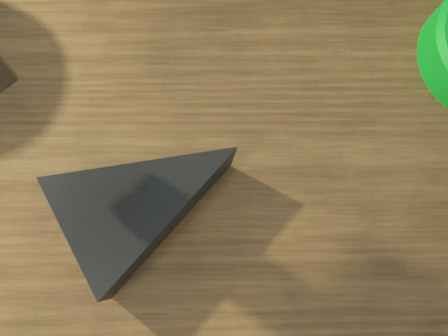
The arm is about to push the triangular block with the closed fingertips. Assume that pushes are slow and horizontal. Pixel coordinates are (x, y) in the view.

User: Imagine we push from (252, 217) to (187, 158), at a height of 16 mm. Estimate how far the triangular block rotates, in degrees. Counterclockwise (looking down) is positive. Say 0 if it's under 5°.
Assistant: 26
